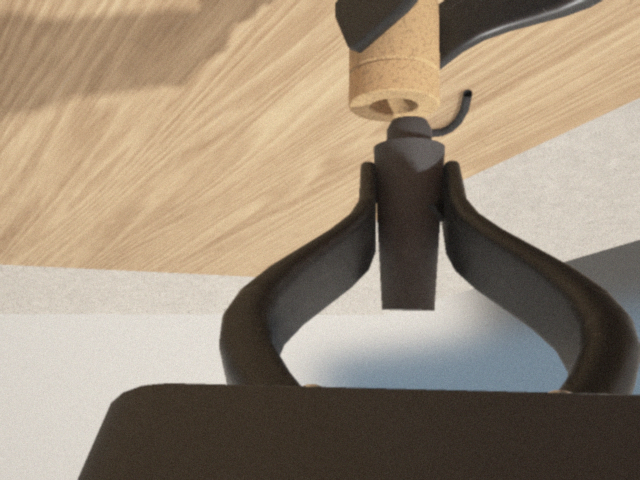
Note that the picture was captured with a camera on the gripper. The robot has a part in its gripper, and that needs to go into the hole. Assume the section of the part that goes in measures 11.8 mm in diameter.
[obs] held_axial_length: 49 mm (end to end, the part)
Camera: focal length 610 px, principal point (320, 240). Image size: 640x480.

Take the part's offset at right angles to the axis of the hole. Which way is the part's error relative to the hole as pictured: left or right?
Right
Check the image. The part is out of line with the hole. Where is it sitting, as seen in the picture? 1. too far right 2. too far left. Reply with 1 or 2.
1
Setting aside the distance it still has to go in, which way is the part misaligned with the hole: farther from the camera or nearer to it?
Nearer
